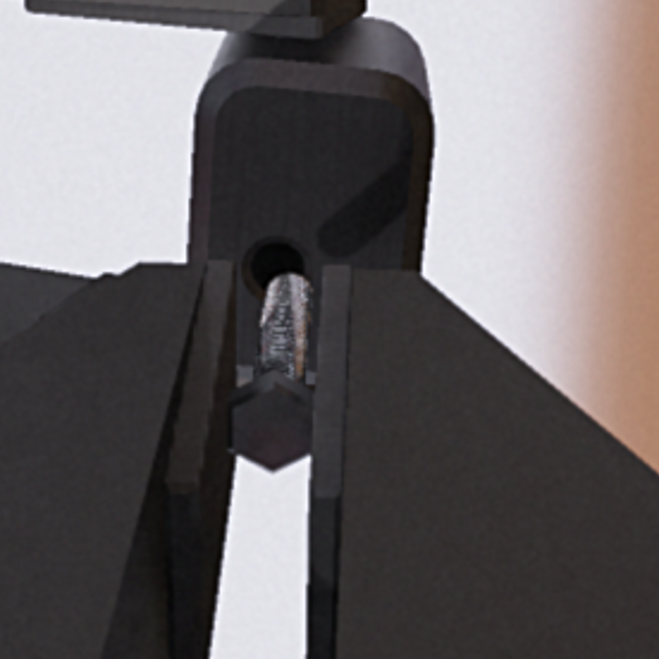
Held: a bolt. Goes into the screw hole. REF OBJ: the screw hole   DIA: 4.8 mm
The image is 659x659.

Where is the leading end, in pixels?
(290, 294)

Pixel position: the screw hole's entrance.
(277, 270)

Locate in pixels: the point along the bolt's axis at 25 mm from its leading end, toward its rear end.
(275, 404)

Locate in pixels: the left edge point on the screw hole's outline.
(250, 266)

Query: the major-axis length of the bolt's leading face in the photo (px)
45 px

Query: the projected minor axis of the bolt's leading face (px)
42 px

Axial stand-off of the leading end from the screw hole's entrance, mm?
5 mm

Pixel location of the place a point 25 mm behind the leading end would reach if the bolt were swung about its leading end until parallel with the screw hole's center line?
(275, 404)

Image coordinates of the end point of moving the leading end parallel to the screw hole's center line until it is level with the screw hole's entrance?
(292, 275)

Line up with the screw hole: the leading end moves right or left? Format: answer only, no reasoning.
left

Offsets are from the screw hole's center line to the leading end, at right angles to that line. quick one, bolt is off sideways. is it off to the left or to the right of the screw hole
to the right
